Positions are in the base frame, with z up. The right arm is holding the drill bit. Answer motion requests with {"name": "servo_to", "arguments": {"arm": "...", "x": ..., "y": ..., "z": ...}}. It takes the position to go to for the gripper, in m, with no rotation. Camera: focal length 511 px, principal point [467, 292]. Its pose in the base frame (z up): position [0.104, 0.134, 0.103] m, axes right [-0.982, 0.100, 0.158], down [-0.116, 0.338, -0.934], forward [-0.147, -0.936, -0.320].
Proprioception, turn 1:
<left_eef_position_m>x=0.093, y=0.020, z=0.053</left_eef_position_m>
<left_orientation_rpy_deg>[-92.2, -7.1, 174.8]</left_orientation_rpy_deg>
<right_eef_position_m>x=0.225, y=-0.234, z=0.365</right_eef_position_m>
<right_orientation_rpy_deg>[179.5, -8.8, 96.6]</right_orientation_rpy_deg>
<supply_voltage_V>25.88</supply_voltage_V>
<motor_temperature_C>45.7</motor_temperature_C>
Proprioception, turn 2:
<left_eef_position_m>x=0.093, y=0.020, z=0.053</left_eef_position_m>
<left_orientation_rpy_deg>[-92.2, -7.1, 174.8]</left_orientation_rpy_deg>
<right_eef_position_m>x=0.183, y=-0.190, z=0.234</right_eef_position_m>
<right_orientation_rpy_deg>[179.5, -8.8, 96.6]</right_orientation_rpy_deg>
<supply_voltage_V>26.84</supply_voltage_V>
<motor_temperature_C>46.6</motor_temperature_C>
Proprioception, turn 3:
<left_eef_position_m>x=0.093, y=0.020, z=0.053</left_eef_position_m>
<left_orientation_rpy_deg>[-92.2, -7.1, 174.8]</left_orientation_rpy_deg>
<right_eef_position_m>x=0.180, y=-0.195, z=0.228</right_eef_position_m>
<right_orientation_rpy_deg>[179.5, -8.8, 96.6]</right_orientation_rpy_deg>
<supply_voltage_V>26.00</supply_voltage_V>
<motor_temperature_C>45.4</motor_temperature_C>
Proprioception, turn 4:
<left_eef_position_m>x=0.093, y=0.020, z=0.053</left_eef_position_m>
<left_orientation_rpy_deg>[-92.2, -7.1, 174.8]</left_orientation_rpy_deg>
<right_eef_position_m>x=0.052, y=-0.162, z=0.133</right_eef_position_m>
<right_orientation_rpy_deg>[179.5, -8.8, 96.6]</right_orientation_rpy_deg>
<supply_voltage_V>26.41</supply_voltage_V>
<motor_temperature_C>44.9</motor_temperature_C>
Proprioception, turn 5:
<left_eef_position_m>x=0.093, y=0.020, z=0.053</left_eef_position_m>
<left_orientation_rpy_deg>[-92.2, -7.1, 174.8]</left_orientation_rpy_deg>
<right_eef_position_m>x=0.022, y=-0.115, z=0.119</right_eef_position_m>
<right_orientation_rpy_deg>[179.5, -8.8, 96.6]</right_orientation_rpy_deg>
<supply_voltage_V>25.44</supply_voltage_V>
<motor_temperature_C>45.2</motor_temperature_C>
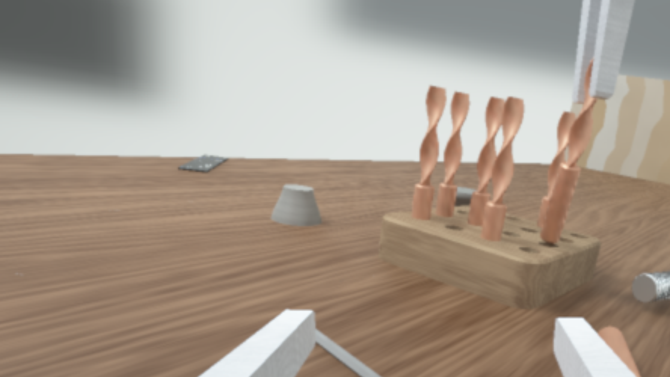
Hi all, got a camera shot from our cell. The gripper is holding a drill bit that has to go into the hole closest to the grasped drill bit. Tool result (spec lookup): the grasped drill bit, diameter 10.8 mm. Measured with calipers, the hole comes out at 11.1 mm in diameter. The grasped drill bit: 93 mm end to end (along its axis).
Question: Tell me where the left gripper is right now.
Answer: x=0.093, y=0.020, z=0.053
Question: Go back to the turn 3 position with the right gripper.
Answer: {"name": "servo_to", "arguments": {"arm": "right", "x": 0.180, "y": -0.195, "z": 0.228}}
